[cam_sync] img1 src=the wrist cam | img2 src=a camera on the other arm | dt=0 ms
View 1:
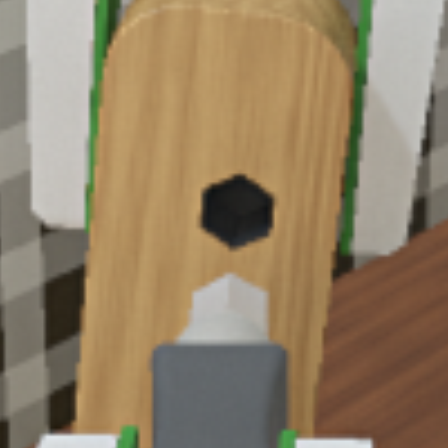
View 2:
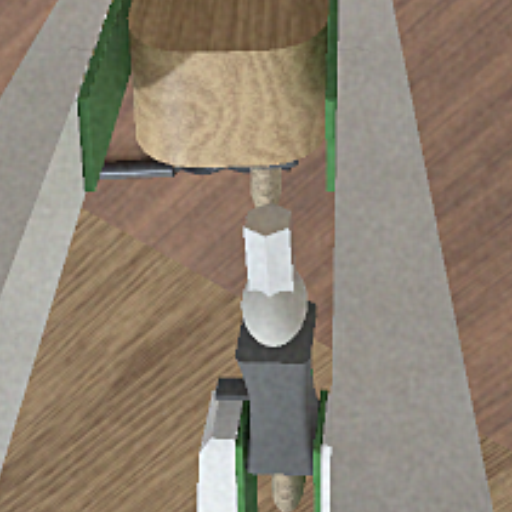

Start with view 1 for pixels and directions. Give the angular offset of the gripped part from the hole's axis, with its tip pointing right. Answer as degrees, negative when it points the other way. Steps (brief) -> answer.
Tip at [231, 310]
20 mm back along its center line: [221, 410]
If it were straight, that would be at [210, 409]
The difference has a component of 10.5 px right
At about 12.67 px/mm, that's 10.5 / 12.67 = 0.8 mm
Its tail end leans asin(0.8 / 20) = 2° that way, so its tip points left
Answer: -2
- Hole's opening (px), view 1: [237, 211]
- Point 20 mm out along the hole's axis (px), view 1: [219, 290]
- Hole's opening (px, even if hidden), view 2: [253, 70]
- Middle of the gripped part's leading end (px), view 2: [268, 219]
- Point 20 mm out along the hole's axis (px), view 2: [257, 194]
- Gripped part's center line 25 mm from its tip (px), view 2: [279, 356]
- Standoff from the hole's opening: 24.3 mm
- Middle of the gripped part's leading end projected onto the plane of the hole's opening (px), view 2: [264, 70]
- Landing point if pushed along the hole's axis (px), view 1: [251, 212]
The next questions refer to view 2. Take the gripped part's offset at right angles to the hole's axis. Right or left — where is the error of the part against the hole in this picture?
Right
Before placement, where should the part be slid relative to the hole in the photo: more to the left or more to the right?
It should be slid more to the left.
